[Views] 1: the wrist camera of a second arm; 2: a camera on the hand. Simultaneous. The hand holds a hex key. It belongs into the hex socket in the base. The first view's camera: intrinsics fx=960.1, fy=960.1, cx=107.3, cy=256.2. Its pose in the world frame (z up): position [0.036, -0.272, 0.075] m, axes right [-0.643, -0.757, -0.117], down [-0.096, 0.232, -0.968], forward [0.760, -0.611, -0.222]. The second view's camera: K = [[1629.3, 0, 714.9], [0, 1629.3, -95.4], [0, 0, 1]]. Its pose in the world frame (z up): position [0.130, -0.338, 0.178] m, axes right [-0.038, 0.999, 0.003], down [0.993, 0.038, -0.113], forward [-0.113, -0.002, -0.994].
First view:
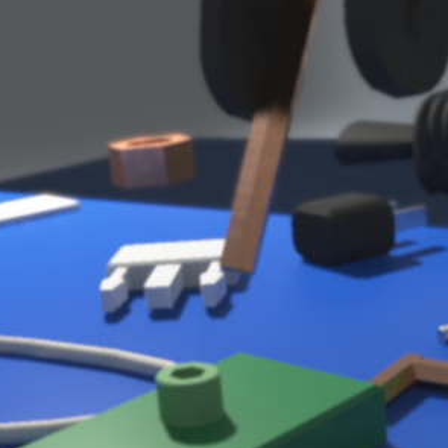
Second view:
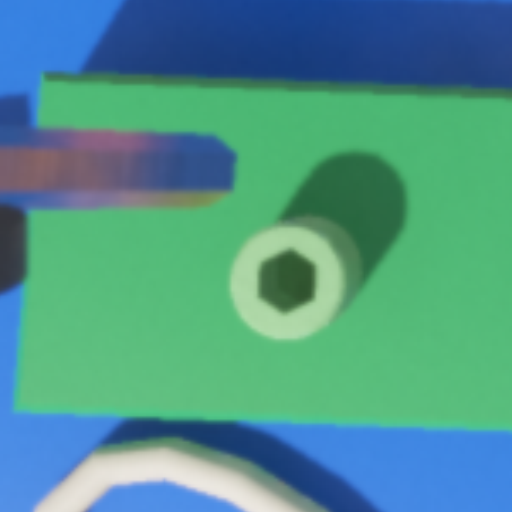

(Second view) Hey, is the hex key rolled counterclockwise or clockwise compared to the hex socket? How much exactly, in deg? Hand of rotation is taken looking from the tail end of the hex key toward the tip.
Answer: 0 deg
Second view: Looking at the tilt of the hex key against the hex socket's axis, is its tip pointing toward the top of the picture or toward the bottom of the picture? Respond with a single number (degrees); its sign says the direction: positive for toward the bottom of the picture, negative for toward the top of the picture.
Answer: 10
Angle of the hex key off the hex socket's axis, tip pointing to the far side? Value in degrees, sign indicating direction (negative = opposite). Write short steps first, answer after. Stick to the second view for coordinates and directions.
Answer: Tip at [214, 170]
20 mm back along its center line: [27, 168]
If it were straight, that would be at [131, 184]
The difference has a component of 106.7 px to the far side
At about 13.72 px/mm, that's 106.7 / 13.72 = 7.8 mm
Its tail end leans asin(7.8 / 20) = 23° that way, so its tip points to the near side
Answer: -23
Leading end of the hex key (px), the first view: [236, 272]
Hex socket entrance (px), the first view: [187, 372]
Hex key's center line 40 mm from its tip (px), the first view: [294, 29]
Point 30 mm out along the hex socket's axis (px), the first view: [169, 200]
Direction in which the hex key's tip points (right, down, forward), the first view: [-0.24, 0.97, -0.03]
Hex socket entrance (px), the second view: [287, 281]
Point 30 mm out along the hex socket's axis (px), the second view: [187, 326]
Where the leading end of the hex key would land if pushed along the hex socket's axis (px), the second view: [272, 161]
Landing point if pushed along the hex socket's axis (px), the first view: [246, 381]
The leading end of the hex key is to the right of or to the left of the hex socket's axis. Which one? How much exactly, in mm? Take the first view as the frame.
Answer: Right, 9.5 mm
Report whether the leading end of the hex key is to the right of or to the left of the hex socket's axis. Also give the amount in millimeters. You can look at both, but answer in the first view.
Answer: Right, 9.5 mm
